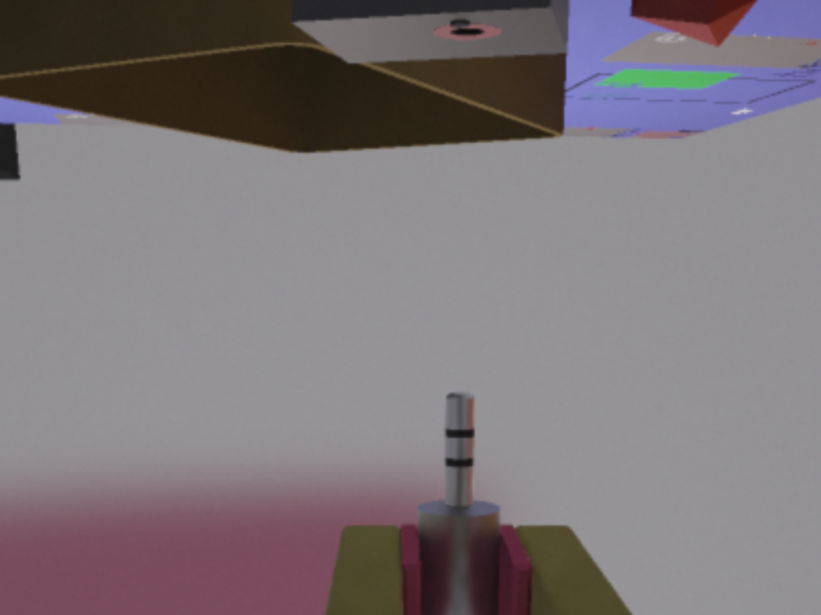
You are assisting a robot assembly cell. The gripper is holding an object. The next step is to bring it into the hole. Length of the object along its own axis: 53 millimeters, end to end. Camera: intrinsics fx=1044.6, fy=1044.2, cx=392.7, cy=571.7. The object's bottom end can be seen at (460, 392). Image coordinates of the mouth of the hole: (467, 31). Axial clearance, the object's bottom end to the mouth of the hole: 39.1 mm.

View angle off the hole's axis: 78 degrees
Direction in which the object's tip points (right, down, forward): [0.00, -0.96, -0.26]
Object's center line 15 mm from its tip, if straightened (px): (458, 515)
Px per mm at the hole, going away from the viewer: 2.1
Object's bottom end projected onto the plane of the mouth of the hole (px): (466, 31)
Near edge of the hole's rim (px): (467, 27)
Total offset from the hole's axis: 0.1 mm
